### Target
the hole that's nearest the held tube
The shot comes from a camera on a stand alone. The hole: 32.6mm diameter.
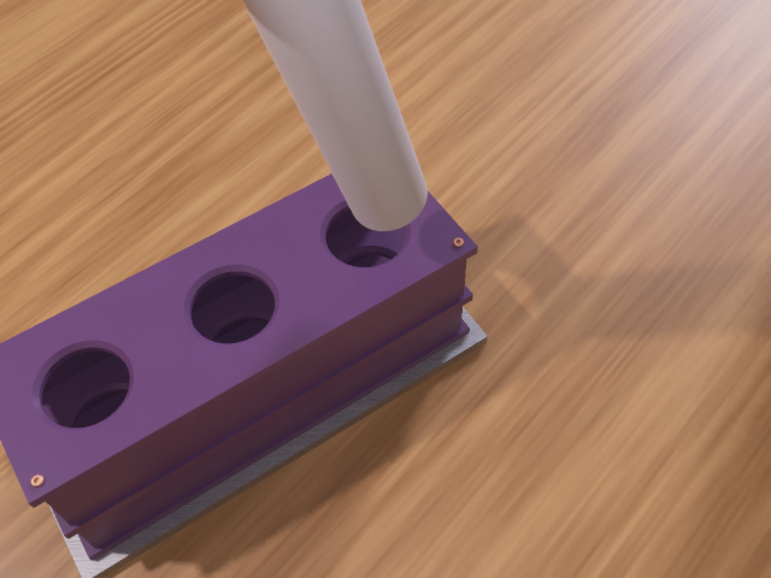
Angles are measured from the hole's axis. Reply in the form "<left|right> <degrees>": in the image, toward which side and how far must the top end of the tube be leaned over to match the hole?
right 12
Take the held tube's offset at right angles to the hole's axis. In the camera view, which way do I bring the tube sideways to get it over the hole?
To the left
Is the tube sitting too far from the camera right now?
No
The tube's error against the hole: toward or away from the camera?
Toward
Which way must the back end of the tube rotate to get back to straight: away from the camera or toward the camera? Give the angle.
Away from the camera, 5°
